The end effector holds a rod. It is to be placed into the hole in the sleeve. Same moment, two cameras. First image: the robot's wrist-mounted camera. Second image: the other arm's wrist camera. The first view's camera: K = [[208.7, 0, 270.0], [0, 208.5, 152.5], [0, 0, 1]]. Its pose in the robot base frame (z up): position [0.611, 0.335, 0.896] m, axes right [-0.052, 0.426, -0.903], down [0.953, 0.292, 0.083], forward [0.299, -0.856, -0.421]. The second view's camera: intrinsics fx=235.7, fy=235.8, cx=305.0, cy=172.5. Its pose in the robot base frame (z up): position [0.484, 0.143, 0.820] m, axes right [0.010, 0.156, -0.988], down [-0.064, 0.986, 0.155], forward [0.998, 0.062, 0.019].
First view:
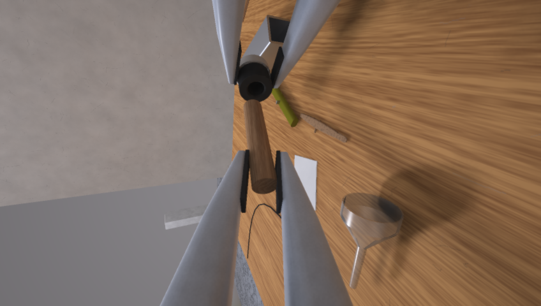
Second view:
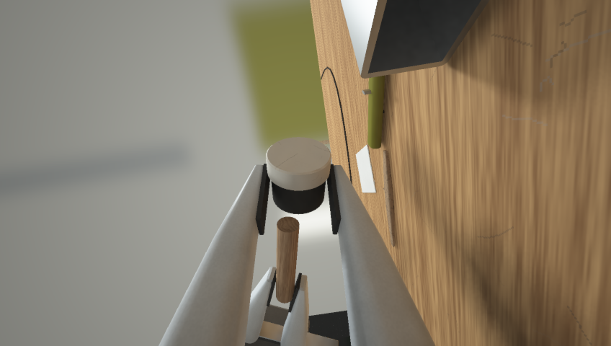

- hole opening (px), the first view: [256, 89]
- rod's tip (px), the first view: [252, 107]
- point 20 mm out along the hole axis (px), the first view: [259, 105]
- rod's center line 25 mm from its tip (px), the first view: [255, 127]
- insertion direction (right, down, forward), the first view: [-0.17, -0.80, 0.58]
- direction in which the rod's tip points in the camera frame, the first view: [-0.15, -0.71, 0.69]
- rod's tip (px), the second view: [288, 224]
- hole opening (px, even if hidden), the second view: [298, 195]
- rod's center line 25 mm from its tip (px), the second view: [286, 251]
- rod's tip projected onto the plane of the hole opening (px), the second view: [287, 196]
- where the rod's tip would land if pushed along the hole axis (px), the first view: [248, 88]
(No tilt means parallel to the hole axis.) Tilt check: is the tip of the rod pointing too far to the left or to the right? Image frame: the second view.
right
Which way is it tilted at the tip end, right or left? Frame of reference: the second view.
right
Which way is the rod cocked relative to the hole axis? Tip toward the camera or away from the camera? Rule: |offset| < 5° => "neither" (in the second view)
away
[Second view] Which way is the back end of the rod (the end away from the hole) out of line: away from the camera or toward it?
Toward it
